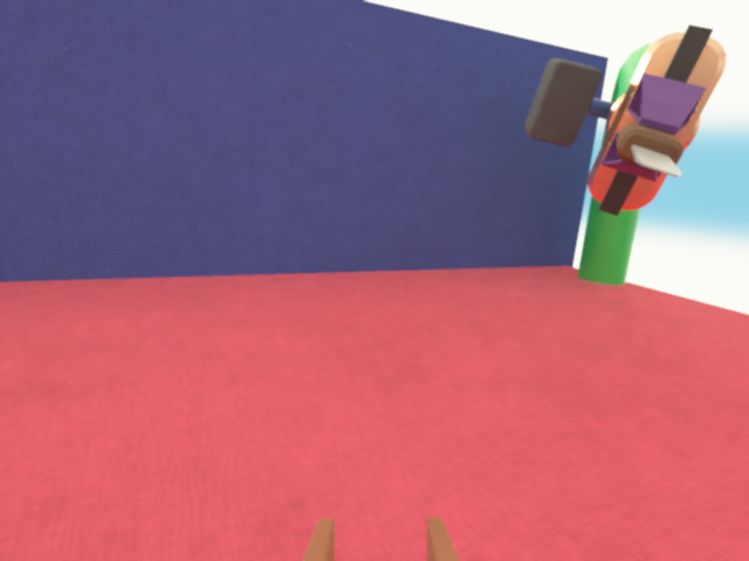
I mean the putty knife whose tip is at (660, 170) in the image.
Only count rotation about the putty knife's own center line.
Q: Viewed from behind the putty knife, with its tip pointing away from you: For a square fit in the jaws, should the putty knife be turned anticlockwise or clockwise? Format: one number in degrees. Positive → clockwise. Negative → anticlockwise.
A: 2

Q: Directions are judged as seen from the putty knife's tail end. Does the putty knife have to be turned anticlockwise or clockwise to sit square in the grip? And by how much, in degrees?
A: clockwise, 2°
